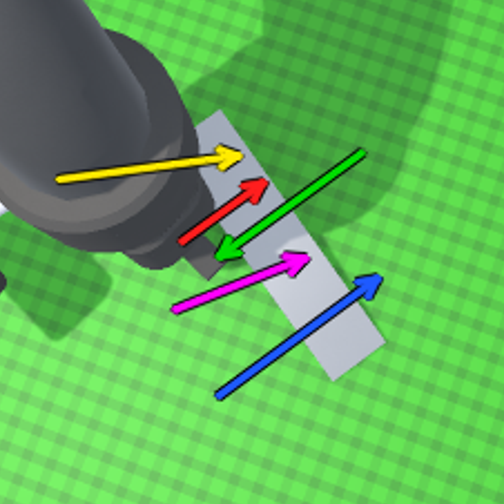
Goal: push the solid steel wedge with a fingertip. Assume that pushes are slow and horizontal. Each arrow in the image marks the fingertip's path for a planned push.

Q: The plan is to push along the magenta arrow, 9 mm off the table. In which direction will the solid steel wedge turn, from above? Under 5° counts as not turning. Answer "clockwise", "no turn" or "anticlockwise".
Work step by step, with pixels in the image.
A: The push goes from (175, 309) to (304, 258).
In the image, it goes mostly right.
The center of mass is at (255, 216).
The push's line passes below the center of mass.
Pushing right, below the center of mass, turns it counterclockwise.
Answer: anticlockwise
